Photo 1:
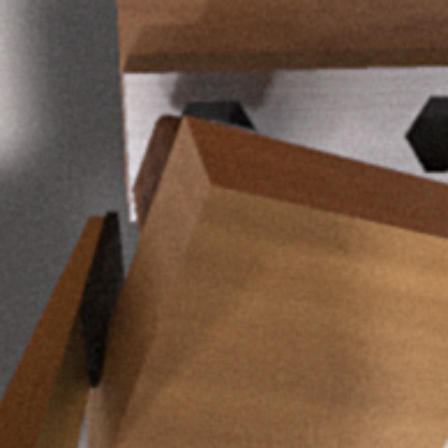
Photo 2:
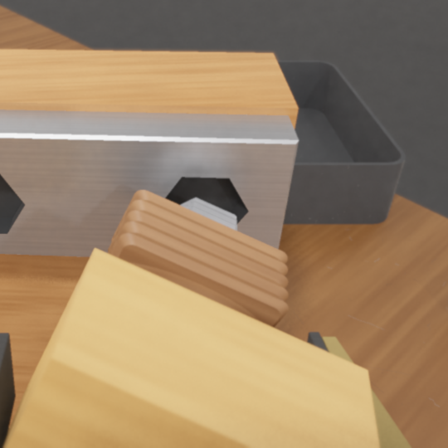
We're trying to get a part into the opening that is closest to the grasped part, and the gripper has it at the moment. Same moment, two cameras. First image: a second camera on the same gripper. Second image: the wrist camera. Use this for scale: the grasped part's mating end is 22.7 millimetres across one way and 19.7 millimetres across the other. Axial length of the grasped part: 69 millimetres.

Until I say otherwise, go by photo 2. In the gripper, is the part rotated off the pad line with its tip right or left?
Right

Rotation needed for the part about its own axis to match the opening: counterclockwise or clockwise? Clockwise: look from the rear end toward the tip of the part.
Counterclockwise

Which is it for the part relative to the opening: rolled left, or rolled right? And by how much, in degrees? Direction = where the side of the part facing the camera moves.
21° right

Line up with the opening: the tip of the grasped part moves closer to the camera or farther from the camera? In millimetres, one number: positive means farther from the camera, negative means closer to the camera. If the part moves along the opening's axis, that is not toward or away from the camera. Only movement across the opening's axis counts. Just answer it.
1

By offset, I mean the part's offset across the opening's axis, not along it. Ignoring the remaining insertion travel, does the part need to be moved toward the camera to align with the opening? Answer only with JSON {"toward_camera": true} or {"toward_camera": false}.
{"toward_camera": false}

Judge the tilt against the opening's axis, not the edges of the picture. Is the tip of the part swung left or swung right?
It's swung right.

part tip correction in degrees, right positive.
-10
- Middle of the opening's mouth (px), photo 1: [214, 141]
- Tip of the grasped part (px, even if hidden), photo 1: [220, 160]
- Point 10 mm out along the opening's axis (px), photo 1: [214, 159]
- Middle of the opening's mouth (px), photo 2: [202, 210]
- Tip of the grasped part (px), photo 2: [199, 230]
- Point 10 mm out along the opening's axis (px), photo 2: [205, 233]
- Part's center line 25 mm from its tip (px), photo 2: [187, 301]
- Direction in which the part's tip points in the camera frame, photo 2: [0.23, -0.52, 0.82]
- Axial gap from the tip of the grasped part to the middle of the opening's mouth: 9 mm
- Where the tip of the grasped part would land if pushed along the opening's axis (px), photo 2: [197, 208]
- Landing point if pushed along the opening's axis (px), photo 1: [219, 142]

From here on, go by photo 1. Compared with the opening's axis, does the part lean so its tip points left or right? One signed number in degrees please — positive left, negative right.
10
